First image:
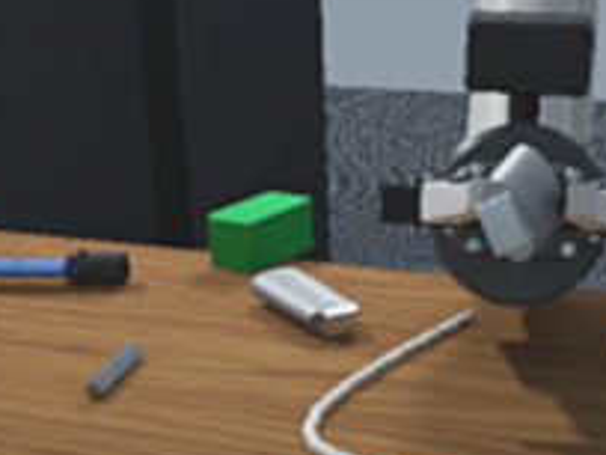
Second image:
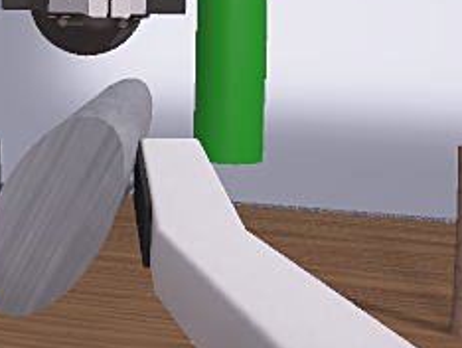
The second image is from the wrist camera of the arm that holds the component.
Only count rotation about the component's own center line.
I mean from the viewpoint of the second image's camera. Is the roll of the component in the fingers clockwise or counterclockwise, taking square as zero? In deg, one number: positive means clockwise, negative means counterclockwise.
28
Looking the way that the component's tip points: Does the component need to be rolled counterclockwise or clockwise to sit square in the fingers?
counterclockwise
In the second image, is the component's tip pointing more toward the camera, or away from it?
away
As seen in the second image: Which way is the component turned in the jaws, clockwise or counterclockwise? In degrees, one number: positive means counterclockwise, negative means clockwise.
-28
